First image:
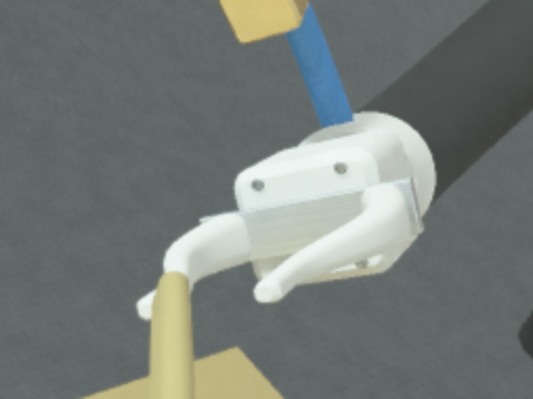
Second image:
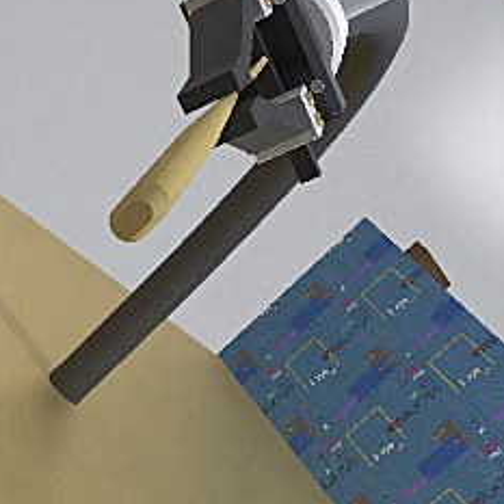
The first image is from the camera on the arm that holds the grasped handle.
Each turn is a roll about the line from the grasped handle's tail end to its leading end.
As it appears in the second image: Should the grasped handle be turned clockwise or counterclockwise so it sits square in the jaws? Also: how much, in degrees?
19° clockwise
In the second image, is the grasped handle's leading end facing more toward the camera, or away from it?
toward
